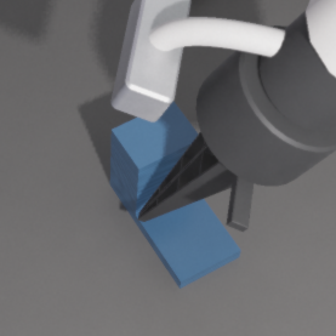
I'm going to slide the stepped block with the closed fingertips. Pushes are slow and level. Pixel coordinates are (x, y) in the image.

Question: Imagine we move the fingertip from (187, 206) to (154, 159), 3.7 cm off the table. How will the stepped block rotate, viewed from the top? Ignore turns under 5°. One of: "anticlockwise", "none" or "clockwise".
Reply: none
